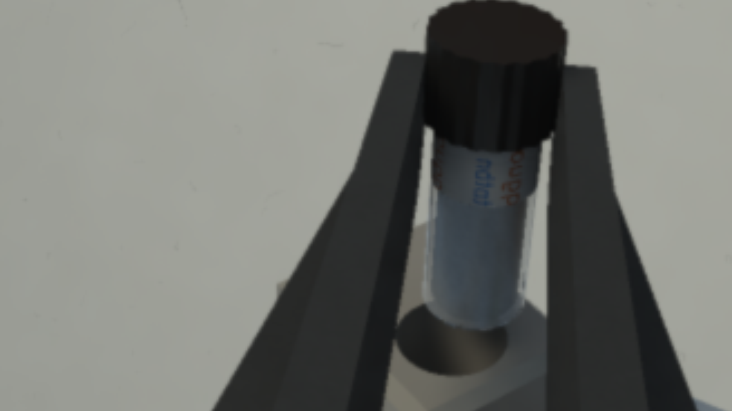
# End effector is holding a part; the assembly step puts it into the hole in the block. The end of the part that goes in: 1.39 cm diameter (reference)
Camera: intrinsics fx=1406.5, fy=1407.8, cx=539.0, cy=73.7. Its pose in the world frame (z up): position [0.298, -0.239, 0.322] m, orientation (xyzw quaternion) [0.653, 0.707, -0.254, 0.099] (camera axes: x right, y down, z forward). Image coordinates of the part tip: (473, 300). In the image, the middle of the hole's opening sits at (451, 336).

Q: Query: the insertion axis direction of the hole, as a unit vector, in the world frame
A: [0.74, -0.31, -0.59]
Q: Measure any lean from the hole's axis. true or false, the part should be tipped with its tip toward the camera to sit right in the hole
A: false
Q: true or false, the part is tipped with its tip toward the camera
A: true
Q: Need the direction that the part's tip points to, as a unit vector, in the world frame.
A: [0.76, -0.30, -0.57]
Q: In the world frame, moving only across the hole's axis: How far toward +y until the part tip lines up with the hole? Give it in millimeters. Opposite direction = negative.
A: 0
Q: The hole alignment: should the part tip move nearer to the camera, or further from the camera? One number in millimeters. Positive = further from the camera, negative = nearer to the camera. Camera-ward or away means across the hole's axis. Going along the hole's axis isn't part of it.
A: -4
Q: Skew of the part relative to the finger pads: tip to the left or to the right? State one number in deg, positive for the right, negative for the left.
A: 0
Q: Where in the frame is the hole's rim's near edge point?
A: (448, 376)
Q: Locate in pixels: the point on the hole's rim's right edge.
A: (508, 340)
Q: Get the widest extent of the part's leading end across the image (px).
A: 92 px
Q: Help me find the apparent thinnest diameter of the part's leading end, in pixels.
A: 58 px
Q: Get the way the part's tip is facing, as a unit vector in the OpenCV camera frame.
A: [-0.09, 0.87, 0.49]
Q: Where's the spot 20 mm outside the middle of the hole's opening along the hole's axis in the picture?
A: (460, 217)
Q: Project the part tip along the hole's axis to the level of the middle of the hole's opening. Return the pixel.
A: (472, 317)
